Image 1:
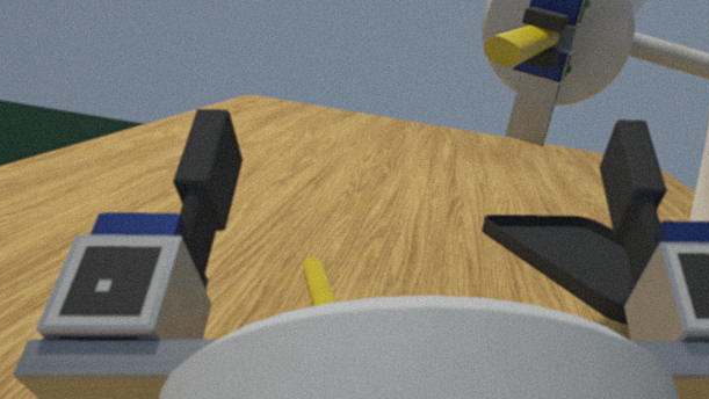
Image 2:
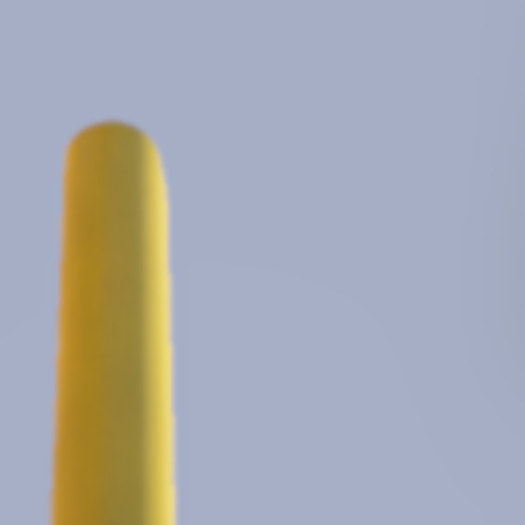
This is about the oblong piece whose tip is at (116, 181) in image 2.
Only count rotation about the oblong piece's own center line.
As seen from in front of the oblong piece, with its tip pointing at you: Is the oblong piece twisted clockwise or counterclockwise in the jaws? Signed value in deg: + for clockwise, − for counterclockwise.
12

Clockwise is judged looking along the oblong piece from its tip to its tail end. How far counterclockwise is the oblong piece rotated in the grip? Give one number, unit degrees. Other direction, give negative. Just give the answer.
-12

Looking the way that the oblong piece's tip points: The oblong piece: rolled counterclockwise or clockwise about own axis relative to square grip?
counterclockwise
